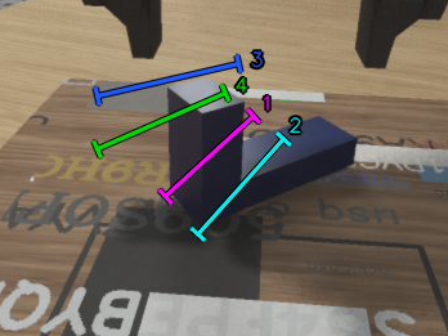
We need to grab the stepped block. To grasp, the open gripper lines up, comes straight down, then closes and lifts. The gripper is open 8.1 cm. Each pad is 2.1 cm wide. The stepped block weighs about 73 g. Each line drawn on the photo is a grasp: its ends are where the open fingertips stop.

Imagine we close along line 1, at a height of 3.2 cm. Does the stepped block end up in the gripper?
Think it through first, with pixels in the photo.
Open fingertips: (165, 196) and (253, 116)
Way in: clear.
The fingers overlap it by 2.7 cm from their tips.
Width at the pads: 3.0 cm
Once gripped, the pads press on it head-on.
Weight: about 73 g
Center of mass: (247, 154), 2.5 cm horizontally from the middle of where it's gripped
The pads can hold that.
Answer: Yes
